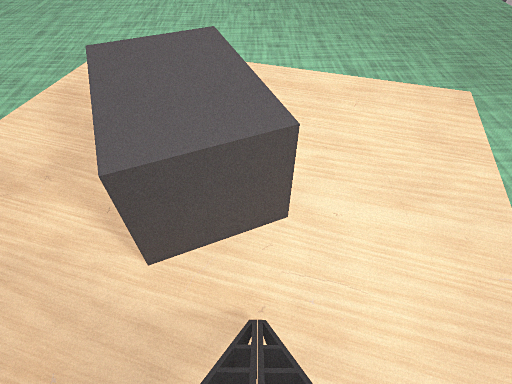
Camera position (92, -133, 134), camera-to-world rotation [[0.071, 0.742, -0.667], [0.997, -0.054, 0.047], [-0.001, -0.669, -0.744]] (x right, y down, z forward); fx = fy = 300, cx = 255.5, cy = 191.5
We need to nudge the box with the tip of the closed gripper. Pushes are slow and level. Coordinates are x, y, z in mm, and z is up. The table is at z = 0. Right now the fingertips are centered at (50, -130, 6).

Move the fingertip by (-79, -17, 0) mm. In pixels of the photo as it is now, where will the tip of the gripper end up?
(218, 185)

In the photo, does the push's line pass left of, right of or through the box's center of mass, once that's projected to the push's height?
Right of it

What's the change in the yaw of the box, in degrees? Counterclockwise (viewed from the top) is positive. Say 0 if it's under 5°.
6
